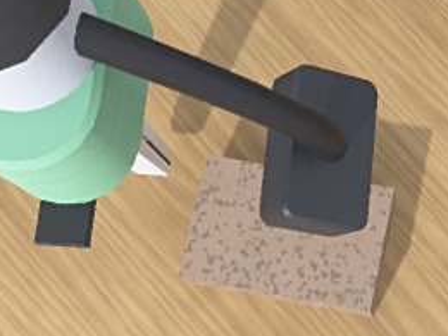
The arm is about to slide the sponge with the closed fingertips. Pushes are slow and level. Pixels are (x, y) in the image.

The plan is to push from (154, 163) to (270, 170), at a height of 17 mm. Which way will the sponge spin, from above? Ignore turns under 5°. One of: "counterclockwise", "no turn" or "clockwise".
clockwise
